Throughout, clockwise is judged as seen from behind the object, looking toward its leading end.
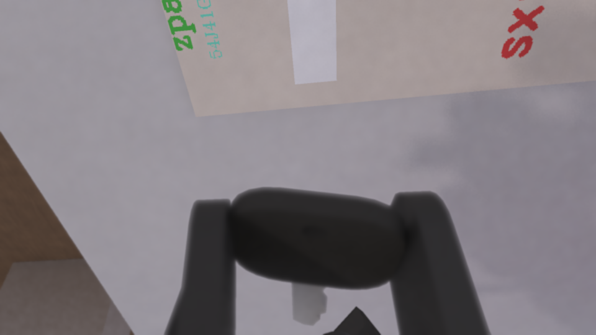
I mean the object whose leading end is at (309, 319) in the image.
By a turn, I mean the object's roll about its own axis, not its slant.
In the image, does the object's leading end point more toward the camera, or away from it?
Away
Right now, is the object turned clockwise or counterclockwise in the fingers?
Clockwise
